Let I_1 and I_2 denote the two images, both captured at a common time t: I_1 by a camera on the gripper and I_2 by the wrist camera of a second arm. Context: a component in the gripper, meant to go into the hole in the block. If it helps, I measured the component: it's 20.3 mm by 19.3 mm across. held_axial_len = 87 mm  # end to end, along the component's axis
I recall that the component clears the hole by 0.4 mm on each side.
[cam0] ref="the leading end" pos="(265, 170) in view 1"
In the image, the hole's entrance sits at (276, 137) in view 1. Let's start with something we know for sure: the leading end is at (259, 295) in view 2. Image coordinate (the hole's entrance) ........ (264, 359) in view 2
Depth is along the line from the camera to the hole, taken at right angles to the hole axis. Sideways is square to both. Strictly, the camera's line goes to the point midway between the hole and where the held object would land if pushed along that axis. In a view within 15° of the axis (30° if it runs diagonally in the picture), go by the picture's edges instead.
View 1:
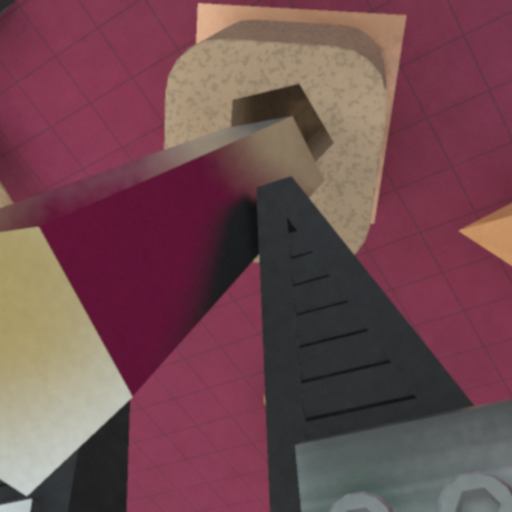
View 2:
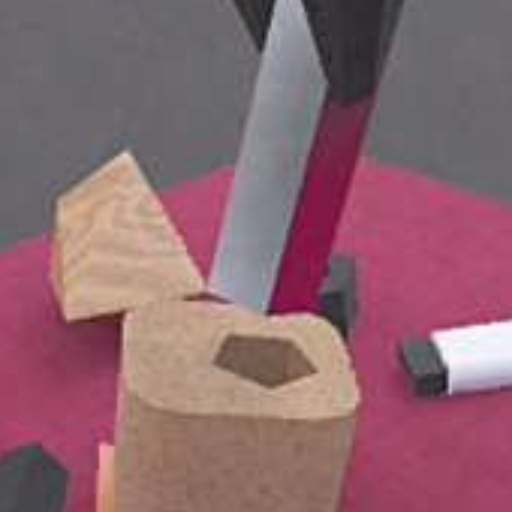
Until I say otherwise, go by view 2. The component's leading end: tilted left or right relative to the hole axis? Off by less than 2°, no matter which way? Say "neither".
left

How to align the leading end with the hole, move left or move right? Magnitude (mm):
right, 2.8 mm

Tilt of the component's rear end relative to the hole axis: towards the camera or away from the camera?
away

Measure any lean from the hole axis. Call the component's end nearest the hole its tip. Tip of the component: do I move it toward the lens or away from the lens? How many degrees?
Away from the lens, 7°

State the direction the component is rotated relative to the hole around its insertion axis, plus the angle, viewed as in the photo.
clockwise, 2°

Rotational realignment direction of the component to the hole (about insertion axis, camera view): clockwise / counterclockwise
counterclockwise
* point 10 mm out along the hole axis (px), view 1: (269, 150)
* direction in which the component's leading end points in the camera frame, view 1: [0.32, -0.27, 0.91]
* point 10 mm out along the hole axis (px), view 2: (271, 313)
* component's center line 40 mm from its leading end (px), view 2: (316, 80)
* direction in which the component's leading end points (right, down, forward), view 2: [-0.27, 0.87, 0.42]
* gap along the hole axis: 13.5 mm
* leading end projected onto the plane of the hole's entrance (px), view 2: (249, 357)
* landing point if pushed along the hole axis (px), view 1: (274, 151)

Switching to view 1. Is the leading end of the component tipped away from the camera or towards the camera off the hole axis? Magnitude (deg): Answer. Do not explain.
away, 4°

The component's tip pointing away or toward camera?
away
